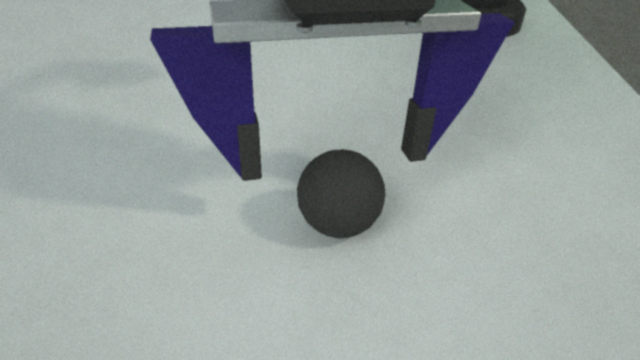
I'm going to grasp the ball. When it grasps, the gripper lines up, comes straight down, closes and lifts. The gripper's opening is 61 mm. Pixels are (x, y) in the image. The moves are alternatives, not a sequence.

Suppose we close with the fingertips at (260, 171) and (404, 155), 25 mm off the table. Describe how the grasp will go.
It slips out of the fingers as they lift.

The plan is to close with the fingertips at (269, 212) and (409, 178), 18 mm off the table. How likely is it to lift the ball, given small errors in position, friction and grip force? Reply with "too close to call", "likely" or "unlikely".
likely

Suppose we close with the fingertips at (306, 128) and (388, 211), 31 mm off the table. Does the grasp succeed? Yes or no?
No

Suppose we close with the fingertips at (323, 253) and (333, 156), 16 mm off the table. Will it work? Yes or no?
Yes

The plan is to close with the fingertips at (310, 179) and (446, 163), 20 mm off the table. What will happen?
A finger hits the ball on the way in.

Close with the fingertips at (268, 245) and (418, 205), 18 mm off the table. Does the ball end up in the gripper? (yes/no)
no

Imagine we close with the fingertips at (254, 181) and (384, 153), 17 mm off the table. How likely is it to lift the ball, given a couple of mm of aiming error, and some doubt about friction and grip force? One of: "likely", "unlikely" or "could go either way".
unlikely

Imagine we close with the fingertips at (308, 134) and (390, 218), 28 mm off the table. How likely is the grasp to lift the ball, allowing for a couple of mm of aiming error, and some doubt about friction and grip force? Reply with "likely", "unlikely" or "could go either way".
could go either way
